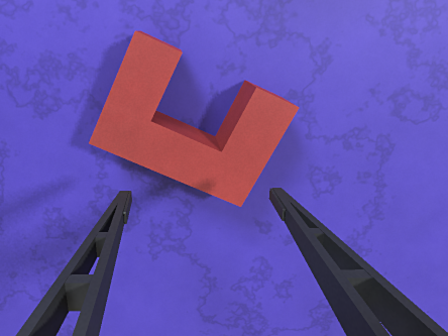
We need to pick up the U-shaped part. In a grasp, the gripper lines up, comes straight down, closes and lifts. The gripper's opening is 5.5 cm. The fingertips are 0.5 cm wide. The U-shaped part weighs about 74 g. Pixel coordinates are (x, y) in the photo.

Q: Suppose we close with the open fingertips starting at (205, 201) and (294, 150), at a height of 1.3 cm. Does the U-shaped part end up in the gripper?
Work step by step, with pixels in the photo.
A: Way in: clear.
The fingers overlap it by 0.9 cm from their tips.
They meet a corner or a slope.
That's too steep for friction to hold.
Answer: No.
